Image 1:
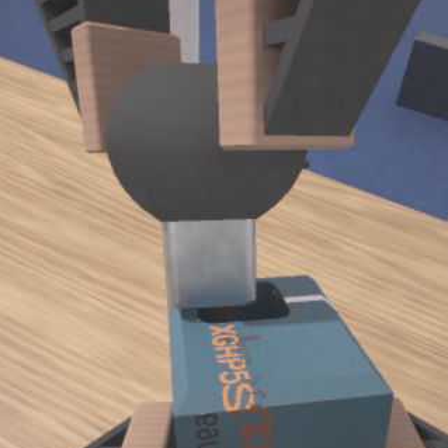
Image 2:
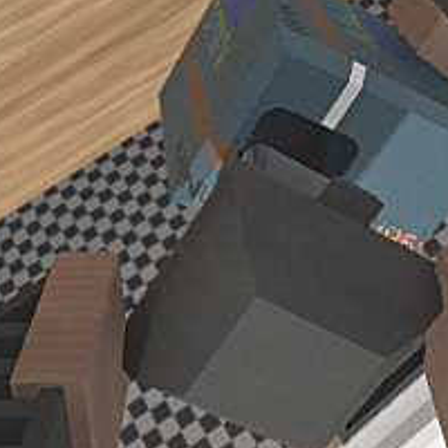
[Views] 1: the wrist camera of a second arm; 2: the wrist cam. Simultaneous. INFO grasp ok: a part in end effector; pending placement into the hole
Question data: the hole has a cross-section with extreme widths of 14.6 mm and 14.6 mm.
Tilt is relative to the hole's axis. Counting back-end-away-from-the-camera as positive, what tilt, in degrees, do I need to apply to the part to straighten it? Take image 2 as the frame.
8 degrees
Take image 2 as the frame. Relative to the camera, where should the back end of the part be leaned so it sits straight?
Away from the camera
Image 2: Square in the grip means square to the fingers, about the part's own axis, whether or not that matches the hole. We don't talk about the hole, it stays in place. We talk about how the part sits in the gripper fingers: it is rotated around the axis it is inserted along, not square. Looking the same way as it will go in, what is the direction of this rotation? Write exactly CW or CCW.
CW
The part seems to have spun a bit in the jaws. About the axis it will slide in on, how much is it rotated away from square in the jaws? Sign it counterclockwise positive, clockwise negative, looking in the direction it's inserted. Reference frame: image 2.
-31°
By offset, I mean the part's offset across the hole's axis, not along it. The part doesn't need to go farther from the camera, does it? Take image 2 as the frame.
No, it doesn't.
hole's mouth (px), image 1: [240, 300]
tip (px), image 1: [210, 295]
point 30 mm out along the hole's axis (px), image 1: [237, 104]
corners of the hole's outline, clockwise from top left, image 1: [193, 286], [273, 280], [292, 316], [199, 324]
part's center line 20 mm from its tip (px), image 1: [204, 168]
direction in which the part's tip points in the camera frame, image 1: [0.01, 0.94, 0.33]
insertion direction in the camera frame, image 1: [0.00, 0.88, 0.48]
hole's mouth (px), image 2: [289, 168]
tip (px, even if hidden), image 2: [271, 202]
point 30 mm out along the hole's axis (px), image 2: [346, 331]
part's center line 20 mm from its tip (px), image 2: [278, 294]
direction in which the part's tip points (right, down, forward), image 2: [-0.03, -0.44, 0.90]
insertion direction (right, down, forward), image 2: [-0.17, -0.52, 0.84]
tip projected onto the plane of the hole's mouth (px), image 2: [270, 196]
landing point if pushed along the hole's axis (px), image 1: [210, 302]
